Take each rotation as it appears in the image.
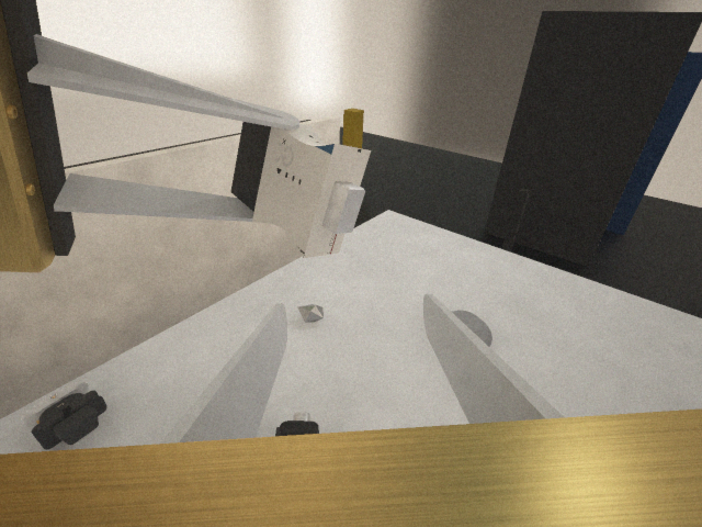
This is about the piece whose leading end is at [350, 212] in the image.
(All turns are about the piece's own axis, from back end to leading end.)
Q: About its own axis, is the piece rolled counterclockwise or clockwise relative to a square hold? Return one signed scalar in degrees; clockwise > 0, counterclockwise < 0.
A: 9
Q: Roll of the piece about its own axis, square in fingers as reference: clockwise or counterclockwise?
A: Clockwise
